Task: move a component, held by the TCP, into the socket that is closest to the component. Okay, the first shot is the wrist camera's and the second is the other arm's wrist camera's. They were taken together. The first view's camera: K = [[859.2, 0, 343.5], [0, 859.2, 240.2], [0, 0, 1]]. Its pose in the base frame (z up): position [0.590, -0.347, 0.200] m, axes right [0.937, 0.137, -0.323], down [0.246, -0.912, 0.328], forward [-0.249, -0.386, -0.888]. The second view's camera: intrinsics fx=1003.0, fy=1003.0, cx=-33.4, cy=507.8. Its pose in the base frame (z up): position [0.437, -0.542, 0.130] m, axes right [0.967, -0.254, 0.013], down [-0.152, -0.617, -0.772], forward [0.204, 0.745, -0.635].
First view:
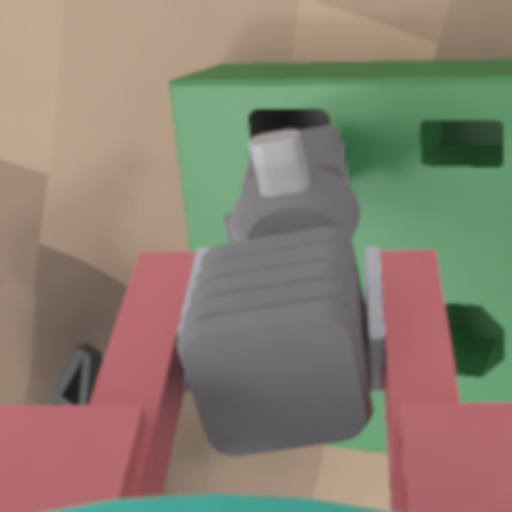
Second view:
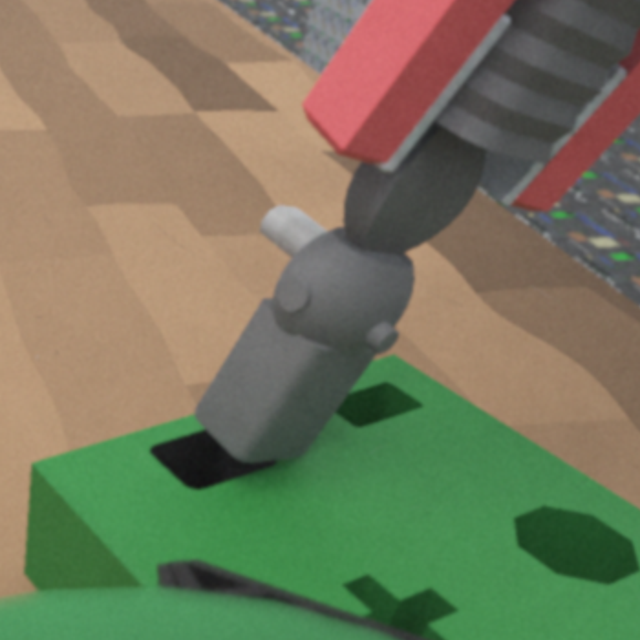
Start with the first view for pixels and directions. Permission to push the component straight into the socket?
Not yet. Tilt the component's tail end 19° left and 7° toward the top of the picture, pivoting on its leading end. Turn it 5° clockwise, as seen from its tail end. Shift the component 5 mm left and 3 mm toward the top of the picture. Then guide it straight in.

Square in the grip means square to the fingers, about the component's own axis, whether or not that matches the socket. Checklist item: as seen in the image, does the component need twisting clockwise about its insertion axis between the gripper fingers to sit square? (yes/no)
Yes

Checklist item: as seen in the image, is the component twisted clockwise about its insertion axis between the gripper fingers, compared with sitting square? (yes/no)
No

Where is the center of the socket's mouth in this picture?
(290, 141)

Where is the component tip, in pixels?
(301, 160)

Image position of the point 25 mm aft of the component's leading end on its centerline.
(296, 206)

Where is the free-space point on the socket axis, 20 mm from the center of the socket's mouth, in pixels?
(255, 162)

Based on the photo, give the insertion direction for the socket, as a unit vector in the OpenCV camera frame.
[0.32, -0.33, 0.89]

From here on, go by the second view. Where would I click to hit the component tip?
(248, 435)

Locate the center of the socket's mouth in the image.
(212, 455)

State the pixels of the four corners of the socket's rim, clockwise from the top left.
(143, 447), (231, 421), (282, 463), (192, 493)

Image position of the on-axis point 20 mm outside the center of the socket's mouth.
(231, 364)

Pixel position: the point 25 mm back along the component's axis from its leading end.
(323, 322)

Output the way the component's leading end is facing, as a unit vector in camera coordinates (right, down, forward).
[-0.36, 0.73, 0.58]

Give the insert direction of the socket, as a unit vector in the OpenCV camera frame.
[-0.01, 0.77, 0.64]

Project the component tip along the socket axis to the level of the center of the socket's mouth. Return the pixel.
(242, 458)

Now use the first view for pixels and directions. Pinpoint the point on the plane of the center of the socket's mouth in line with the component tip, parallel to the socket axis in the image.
(309, 154)
